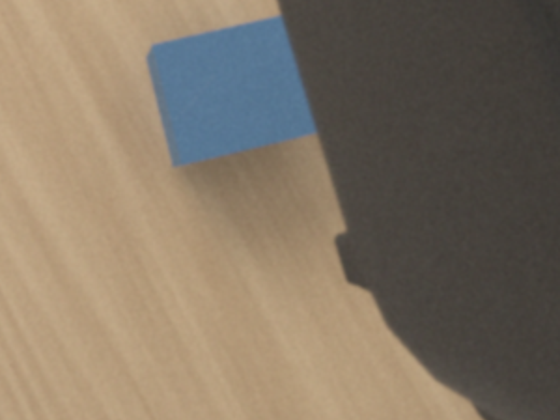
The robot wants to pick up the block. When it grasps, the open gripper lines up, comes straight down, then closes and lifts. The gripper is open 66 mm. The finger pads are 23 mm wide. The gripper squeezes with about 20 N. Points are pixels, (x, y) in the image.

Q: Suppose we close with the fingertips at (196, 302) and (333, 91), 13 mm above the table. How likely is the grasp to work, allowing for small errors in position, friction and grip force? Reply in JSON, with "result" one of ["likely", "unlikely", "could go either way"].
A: {"result": "unlikely"}
